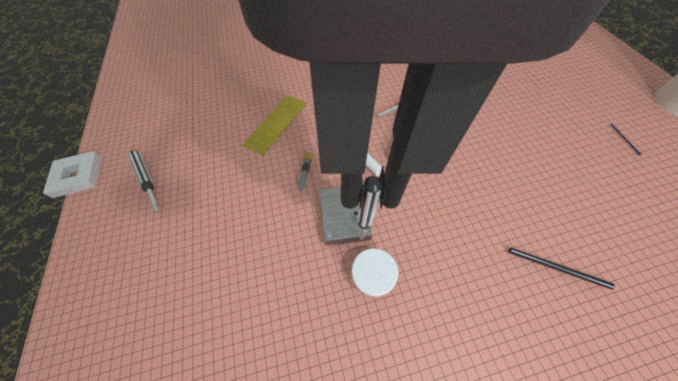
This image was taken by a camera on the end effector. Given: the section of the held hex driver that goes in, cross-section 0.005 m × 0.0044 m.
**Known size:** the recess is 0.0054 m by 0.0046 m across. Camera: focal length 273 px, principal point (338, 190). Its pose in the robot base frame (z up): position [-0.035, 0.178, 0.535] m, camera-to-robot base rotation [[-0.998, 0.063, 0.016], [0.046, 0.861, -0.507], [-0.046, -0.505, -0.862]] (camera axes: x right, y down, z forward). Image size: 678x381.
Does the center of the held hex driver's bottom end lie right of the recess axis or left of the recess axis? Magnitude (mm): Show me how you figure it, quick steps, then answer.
Tip at (361, 237), recess at (355, 213)
Gap along the axis ≈ 0.2 mm
Pushed straight in, it lands at (361, 237)
Its miss has a component of 6.9 px right
Scale that way ≈ 0.96 px/mm
Offset = 6.9 / 0.96 = 7.2 mm
Final answer: 7.2 mm right
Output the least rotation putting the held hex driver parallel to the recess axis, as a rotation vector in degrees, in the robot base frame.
[1, 3, 0]
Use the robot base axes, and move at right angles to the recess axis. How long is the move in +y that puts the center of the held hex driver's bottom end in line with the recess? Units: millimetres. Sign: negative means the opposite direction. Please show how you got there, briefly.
Move right ≈ -7.2 mm, along [-0.99, 0.12, 0.00]
Move away from the camera ≈ 27.4 mm, along [-0.12, -0.99, 0.00]
y: -7.2 × 0.12 + 27.4 × -0.99 = -28.0 mm
Final answer: -28.0
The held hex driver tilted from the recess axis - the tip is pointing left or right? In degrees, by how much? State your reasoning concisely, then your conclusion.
Tip at (361, 237)
50 mm back along its center line: (365, 218)
If it were straight, that would be at (363, 217)
The difference has a component of 2.7 px right
At about 1.16 px/mm, that's 2.7 / 1.16 = 2.3 mm
Its upper end leans asin(2.3 / 50) = 3° that way, so its tip points left
Final answer: 3 deg left
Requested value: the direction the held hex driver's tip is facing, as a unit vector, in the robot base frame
[0.05, -0.02, -1.00]
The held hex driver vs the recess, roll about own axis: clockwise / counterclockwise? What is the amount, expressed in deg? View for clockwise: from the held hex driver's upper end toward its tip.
Can't tell exactly from this view: somewhere between 34 deg clockwise and 21 deg counterclockwise. I'd look again from closer, or from another side.
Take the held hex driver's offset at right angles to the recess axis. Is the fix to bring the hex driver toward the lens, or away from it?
Away from the lens, 27.4 mm.
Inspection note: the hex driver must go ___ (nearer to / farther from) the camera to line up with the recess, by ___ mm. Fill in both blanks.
Farther from, 27.4 mm
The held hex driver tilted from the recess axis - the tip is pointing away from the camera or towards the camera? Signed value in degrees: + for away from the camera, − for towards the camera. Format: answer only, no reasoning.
1
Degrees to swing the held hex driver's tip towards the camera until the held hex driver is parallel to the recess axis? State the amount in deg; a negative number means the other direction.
1
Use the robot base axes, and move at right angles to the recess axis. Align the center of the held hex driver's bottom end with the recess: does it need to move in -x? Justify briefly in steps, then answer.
Move right ≈ -7.2 mm, along [-0.99, 0.12, 0.00]
Move away from the camera ≈ 27.4 mm, along [-0.12, -0.99, 0.00]
x: -7.2 × -0.99 + 27.4 × -0.12 = 3.8 mm
Final answer: no
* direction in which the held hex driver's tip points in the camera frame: [0.00, 0.49, 0.87]
